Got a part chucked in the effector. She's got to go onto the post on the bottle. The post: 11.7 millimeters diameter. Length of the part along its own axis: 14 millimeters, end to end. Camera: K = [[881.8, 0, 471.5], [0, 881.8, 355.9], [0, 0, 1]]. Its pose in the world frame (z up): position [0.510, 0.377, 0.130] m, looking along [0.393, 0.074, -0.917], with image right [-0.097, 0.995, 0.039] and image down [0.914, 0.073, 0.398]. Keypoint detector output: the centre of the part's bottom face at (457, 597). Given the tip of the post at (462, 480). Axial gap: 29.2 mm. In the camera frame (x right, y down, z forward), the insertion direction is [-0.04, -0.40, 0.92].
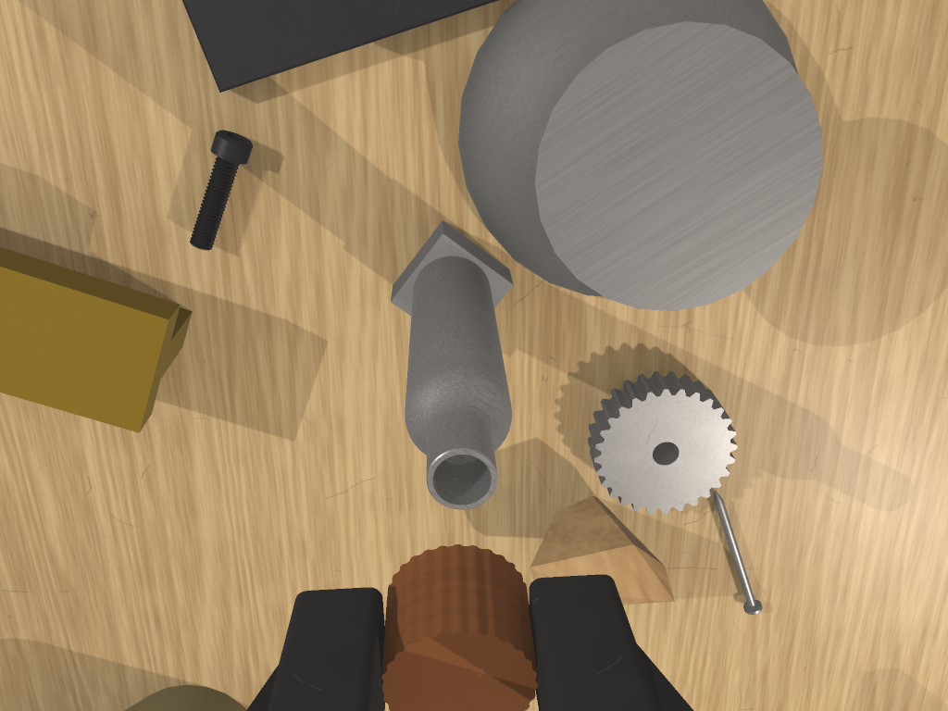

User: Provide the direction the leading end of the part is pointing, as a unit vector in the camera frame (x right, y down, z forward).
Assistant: [-0.03, -0.50, 0.86]
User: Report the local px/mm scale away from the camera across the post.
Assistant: 5.3
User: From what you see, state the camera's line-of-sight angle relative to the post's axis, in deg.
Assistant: 31 degrees
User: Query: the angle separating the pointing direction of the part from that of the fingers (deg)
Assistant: 12 degrees
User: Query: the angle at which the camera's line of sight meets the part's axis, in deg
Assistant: 46 degrees
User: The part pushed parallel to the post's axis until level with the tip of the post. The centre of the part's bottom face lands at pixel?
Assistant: (453, 480)
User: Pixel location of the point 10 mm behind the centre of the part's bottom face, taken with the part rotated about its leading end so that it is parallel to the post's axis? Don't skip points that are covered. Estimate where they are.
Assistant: (459, 650)
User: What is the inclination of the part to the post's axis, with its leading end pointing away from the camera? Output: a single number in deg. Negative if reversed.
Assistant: -7
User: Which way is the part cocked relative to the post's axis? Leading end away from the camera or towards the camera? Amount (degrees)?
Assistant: towards, 7 degrees
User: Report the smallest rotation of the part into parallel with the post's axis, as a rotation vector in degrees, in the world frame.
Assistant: [0, -7, 0]
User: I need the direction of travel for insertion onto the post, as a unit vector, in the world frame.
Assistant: [0.00, 0.00, -1.00]
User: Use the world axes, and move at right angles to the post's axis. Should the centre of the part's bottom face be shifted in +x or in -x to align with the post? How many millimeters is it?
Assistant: -x, 0.2 mm
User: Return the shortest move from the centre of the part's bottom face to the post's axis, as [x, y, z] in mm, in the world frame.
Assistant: [-0.2, 1.4, 0.0]
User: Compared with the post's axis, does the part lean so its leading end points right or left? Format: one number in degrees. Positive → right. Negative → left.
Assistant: 1
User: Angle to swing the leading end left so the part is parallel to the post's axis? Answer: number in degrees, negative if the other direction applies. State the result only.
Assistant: 1
